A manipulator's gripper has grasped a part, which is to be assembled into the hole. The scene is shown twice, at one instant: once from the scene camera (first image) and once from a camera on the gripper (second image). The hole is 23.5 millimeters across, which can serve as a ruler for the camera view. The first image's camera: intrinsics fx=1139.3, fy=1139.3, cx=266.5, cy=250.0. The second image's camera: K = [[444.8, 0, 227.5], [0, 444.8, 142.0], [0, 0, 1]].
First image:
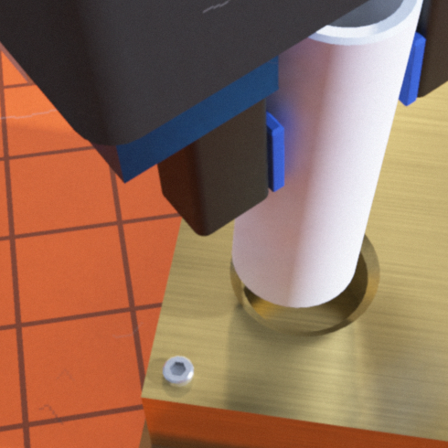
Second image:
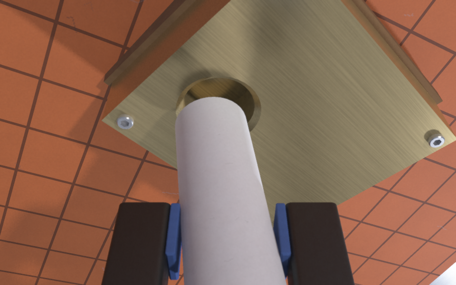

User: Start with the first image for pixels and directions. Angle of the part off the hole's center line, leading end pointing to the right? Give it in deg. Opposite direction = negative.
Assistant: -4
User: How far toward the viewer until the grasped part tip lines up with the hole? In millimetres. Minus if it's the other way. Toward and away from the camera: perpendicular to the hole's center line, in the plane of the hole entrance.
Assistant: -1.3
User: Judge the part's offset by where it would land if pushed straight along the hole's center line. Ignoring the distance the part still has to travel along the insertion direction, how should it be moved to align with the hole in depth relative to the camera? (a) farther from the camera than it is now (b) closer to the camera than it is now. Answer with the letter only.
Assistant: a
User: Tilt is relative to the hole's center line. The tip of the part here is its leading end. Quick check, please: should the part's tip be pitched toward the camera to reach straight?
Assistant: No
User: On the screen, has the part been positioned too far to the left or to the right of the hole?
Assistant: It has been positioned too far to the left.
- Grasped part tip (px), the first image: (294, 254)
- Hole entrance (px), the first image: (304, 269)
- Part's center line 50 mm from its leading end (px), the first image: (328, 53)
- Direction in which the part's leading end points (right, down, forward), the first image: [-0.08, 0.57, 0.82]
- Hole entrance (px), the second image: (218, 111)
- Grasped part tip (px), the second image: (210, 125)
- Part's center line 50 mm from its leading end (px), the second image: (232, 267)
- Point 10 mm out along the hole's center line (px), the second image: (218, 132)
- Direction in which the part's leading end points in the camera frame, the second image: [-0.12, -0.67, 0.73]
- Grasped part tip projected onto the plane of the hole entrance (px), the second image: (211, 110)
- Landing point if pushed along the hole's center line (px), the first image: (293, 275)
